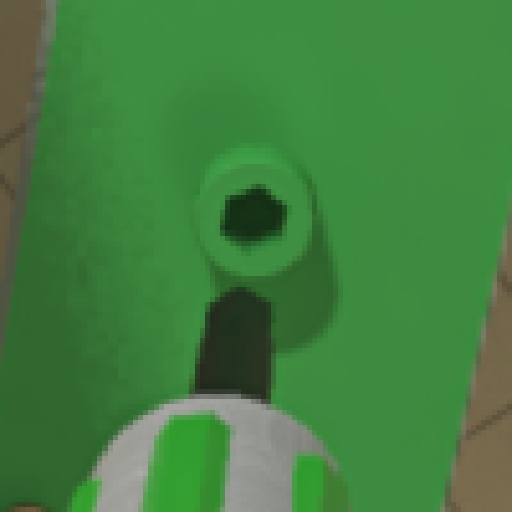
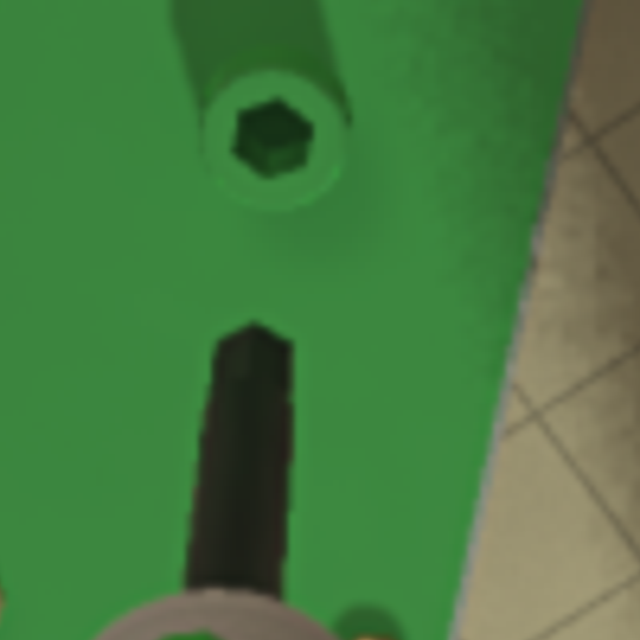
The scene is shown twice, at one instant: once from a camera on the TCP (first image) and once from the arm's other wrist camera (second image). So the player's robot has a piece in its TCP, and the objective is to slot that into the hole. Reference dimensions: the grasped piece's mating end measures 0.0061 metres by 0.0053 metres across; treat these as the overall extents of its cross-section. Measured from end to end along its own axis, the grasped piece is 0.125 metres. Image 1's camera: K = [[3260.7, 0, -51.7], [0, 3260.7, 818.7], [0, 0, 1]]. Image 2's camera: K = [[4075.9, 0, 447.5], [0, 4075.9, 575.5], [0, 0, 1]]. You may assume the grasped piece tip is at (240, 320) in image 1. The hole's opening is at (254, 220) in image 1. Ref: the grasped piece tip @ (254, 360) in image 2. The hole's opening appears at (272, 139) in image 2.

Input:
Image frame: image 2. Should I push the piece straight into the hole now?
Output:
Not yet. Roll the piece 11 degrees clockwise, as seen from its tail end. Shift the piece 0.0009 m to the left and 0.0021 m toward the viewer. Then guide it straight in.
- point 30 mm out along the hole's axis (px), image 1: (249, 308)
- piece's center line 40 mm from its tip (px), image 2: (229, 622)
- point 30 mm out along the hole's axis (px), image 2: (253, 271)
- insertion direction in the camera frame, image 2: [0.00, -0.40, 0.91]
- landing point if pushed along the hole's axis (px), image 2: (280, 167)
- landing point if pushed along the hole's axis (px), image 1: (248, 196)
